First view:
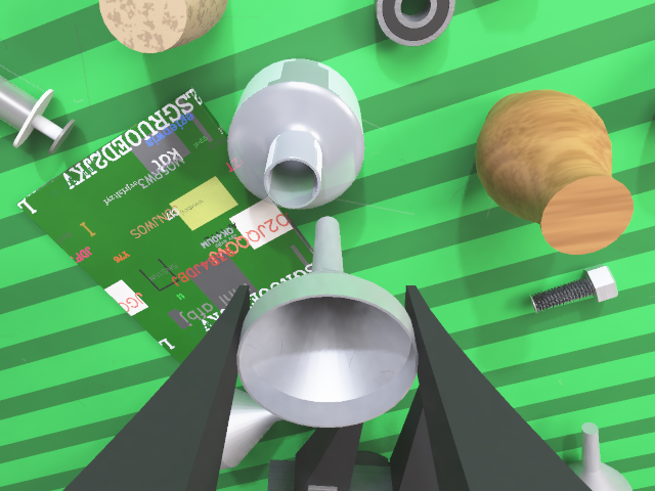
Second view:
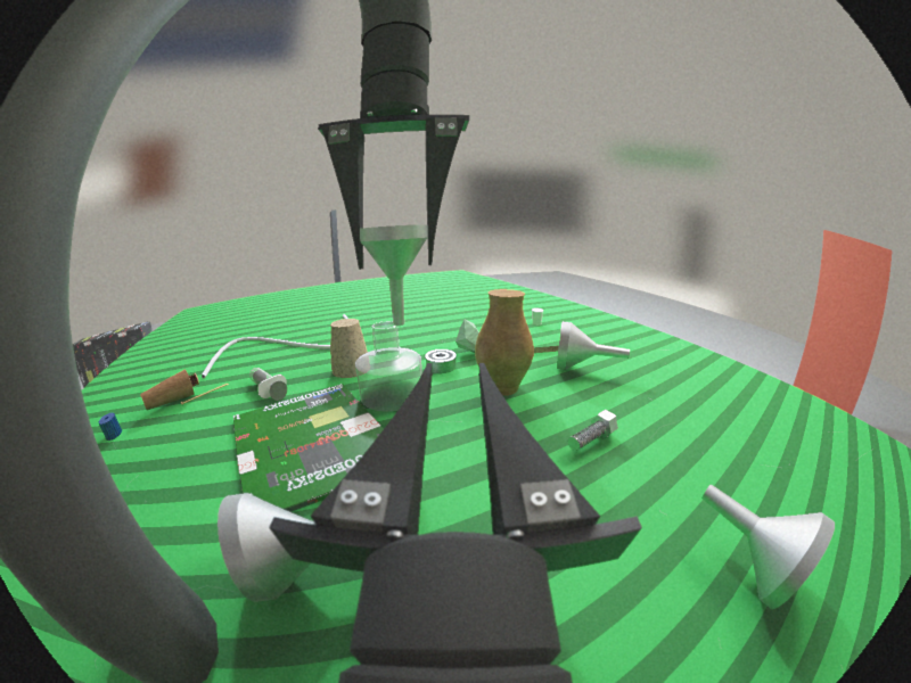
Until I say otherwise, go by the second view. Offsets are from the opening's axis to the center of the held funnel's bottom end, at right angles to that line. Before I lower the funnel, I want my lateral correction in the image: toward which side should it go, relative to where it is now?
The left.
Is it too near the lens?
Yes
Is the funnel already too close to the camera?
Yes
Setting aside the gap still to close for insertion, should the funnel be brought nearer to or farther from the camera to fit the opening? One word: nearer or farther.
farther
